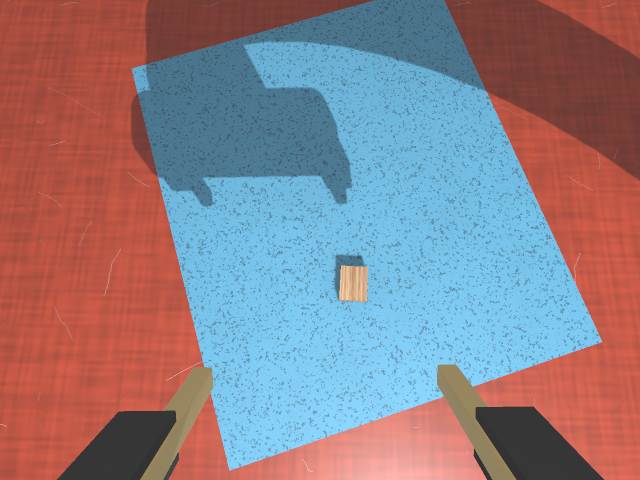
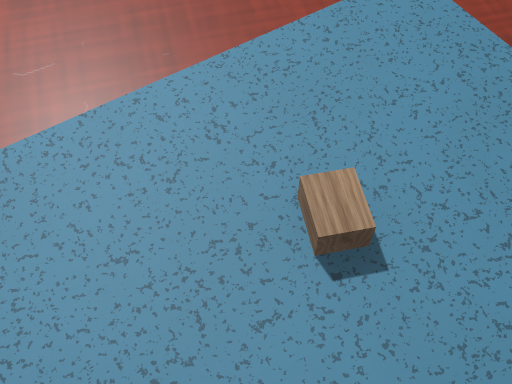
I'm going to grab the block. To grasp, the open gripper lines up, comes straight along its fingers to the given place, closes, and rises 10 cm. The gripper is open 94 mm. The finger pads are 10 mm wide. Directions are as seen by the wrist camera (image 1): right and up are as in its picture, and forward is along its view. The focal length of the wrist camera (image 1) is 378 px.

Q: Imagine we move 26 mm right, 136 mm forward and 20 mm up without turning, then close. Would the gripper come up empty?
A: Yes

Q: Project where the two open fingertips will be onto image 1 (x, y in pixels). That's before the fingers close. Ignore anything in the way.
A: (296, 288) and (416, 286)
